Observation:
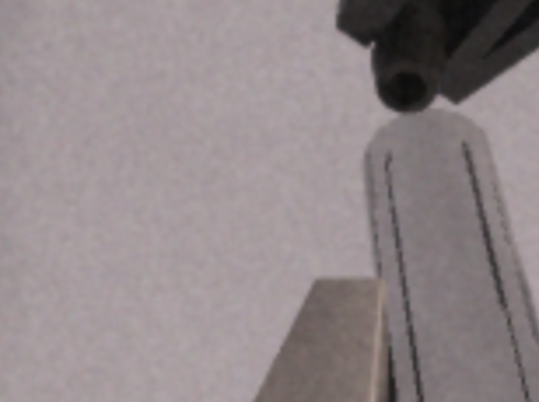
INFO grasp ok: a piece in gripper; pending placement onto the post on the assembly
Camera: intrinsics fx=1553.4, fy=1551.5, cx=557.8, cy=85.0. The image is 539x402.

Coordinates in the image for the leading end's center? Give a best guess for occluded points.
[428, 165]
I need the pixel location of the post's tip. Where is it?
[406, 87]
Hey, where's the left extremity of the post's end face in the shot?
[376, 86]
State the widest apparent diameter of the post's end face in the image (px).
62
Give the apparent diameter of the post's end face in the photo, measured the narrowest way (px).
52
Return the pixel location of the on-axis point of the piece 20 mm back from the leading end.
[450, 280]
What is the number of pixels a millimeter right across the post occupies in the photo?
9.7
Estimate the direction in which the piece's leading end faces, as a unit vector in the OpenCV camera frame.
[-0.17, -0.46, 0.87]
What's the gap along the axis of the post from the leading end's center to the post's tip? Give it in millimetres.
10.3 mm
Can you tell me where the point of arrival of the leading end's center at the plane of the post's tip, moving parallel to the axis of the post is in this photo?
[430, 110]
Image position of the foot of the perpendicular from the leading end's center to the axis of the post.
[403, 141]
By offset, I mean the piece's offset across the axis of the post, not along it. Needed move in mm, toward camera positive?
2.6 mm
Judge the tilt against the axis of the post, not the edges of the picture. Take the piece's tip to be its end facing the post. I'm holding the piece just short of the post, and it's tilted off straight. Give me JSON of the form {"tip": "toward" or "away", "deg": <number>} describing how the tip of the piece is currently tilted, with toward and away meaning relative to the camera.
{"tip": "away", "deg": 3}
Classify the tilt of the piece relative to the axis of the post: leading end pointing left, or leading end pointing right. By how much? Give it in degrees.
6° left
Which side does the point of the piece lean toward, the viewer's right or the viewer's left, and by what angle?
The viewer's left, 6°
